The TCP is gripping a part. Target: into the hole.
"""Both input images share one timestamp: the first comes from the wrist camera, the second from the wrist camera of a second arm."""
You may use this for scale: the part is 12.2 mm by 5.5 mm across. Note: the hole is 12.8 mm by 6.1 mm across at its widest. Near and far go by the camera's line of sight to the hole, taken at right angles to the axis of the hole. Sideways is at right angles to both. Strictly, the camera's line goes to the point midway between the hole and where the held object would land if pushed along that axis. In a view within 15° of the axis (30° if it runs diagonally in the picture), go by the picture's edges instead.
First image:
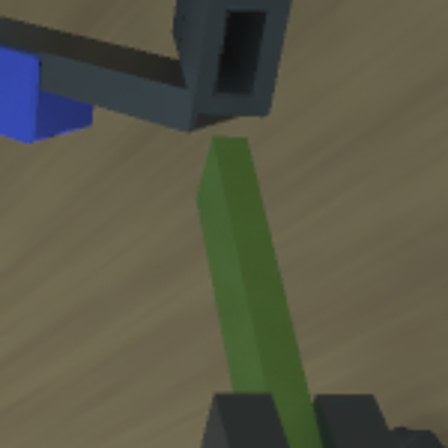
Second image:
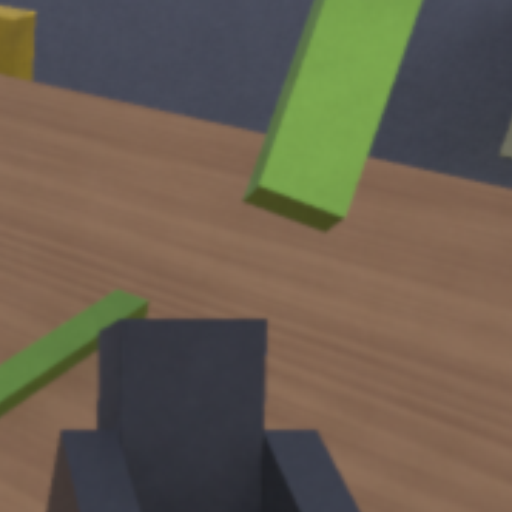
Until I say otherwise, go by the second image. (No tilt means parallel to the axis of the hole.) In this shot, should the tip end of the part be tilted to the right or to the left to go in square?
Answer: It should be tilted to the right.

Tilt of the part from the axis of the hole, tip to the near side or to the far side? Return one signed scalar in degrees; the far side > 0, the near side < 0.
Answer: -13.8

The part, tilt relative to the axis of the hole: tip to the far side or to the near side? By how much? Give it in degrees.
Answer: near side, 13.8°

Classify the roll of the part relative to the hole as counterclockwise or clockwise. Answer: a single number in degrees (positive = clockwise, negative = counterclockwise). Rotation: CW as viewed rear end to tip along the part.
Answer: +0.6

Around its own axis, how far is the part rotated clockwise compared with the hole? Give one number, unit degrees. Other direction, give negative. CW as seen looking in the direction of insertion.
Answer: +0.6

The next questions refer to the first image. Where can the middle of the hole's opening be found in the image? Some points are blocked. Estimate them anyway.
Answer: [241, 53]

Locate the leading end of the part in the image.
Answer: [220, 168]

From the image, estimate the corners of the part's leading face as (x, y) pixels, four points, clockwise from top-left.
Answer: [212, 136], [247, 136], [228, 199], [195, 198]

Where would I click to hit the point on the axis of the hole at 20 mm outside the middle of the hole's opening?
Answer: [256, 85]

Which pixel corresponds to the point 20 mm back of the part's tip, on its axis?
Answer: [239, 256]

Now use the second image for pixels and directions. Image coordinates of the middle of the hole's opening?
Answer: [179, 325]

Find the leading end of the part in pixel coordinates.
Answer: [292, 209]

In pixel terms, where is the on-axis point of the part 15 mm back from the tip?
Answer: [329, 107]

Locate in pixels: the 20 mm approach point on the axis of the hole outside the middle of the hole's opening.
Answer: [183, 175]

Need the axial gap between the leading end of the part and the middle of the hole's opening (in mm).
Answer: 15.0 mm

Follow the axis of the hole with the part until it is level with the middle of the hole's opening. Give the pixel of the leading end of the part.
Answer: [289, 323]

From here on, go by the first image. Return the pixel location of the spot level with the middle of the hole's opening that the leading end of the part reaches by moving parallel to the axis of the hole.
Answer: [212, 140]
